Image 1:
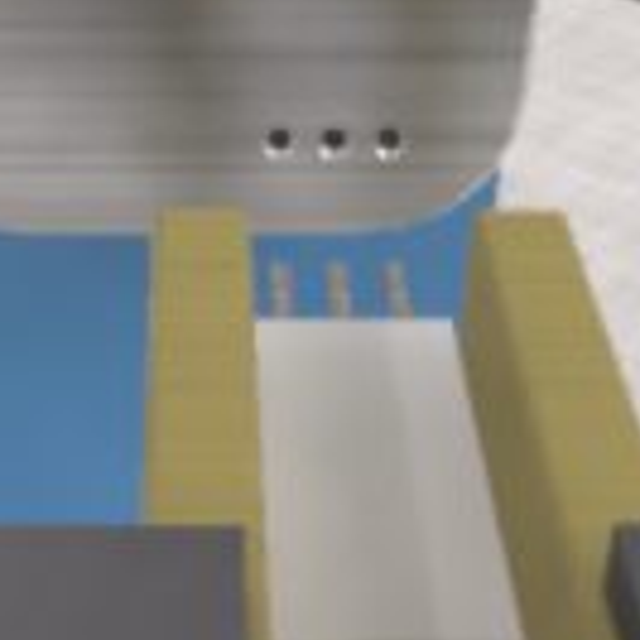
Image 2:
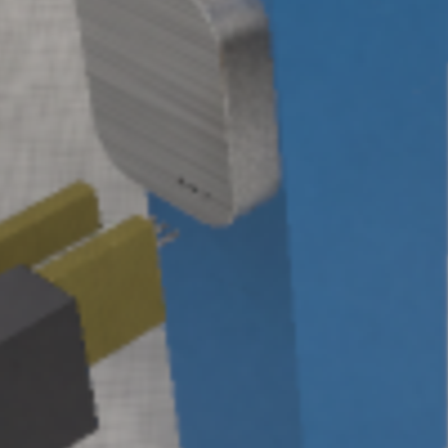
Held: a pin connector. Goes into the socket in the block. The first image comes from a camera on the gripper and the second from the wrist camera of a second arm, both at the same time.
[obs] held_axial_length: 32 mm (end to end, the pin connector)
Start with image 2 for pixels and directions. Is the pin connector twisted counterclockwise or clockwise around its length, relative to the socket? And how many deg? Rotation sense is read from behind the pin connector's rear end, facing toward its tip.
0 deg

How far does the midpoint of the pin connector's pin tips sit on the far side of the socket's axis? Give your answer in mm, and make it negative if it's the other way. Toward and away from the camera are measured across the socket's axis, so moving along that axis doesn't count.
3.3
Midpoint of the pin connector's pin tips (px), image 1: [336, 271]
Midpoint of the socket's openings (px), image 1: [334, 142]
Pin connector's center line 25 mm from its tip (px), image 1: [374, 567]
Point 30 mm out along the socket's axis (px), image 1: [380, 456]
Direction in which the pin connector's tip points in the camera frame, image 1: [-0.01, -0.51, 0.86]
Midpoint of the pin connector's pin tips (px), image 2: [165, 225]
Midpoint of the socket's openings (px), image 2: [193, 189]
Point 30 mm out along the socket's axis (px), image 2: [73, 257]
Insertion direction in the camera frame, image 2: [0.68, -0.52, 0.52]
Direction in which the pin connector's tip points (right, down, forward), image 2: [0.68, -0.52, 0.52]
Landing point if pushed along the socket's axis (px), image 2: [194, 208]
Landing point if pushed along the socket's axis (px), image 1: [327, 205]
